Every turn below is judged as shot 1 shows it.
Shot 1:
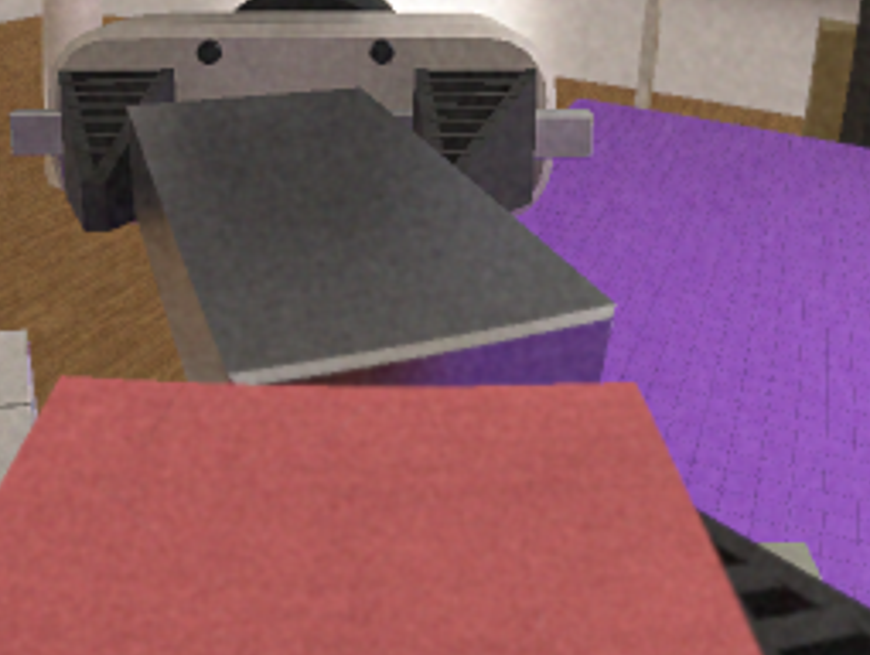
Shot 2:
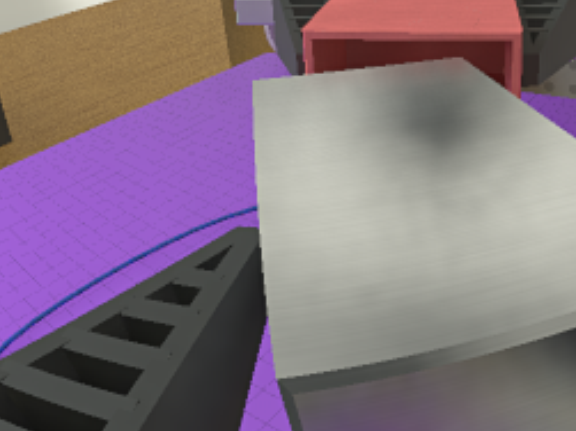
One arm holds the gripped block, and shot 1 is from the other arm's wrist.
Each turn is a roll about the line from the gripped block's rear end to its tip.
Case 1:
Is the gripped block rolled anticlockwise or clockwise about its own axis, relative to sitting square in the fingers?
clockwise
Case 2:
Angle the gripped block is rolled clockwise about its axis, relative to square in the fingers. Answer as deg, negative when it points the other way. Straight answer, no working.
2
